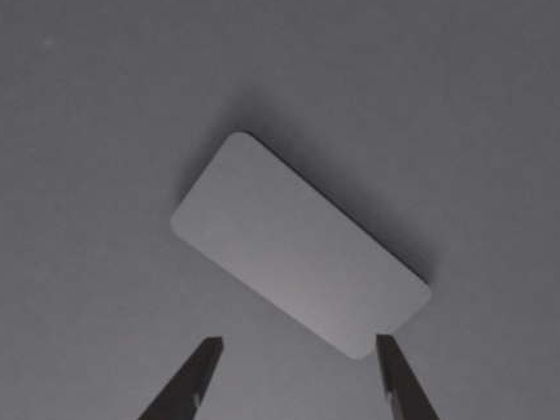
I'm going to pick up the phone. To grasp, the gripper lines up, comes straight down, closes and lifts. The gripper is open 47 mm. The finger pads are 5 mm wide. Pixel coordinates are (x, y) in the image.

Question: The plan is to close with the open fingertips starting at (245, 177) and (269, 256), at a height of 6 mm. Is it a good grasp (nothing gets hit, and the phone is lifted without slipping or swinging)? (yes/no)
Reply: no
